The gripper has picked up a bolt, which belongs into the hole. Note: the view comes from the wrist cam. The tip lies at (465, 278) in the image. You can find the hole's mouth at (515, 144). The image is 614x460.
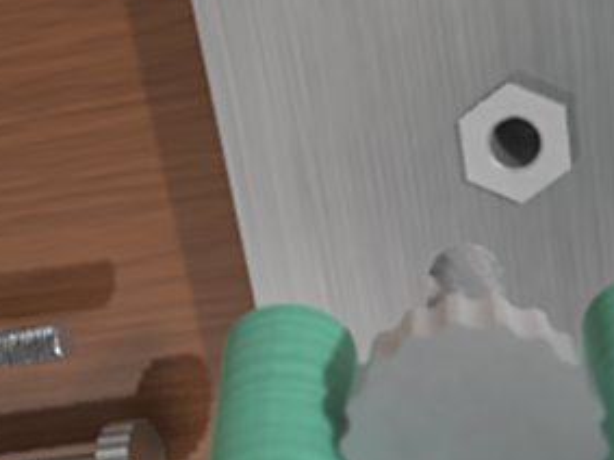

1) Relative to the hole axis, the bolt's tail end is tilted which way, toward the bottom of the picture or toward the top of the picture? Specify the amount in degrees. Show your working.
Tip at (465, 278)
30 mm back along its center line: (473, 422)
If it were straight, that would be at (409, 442)
The difference has a component of 21.5 px toward the top of the picture
At about 15.99 px/mm, that's 21.5 / 15.99 = 1.3 mm
Its tail end leans asin(1.3 / 30) = 2° that way, so its tip points toward the bottom of the picture
Final answer: Up, 2°
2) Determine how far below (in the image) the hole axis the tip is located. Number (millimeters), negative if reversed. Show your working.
Tip at (465, 278), hole at (515, 144)
Gap along the axis ≈ 55.8 mm
Pushed straight in, it lands at (514, 135)
Its miss has a component of 9.0 px toward the top of the picture
Scale that way ≈ 8.25 px/mm
Offset = 9.0 / 8.25 = 1.1 mm
Final answer: -1.1
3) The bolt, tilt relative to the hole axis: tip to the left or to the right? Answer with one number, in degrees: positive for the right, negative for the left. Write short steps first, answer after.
Tip at (465, 278)
30 mm back along its center line: (473, 422)
If it were straight, that would be at (409, 442)
The difference has a component of 62.9 px to the right
At about 17.57 px/mm, that's 62.9 / 17.57 = 3.6 mm
Its tail end leans asin(3.6 / 30) = 7° that way, so its tip points to the left
Final answer: -7
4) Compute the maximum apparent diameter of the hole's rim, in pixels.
52 px
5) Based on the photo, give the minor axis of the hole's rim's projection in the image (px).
51 px
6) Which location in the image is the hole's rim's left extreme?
(489, 143)
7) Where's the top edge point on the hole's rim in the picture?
(515, 118)
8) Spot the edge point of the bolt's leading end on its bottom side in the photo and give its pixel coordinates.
(465, 313)
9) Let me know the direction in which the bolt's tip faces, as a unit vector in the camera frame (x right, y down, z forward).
[0.01, -0.35, 0.94]
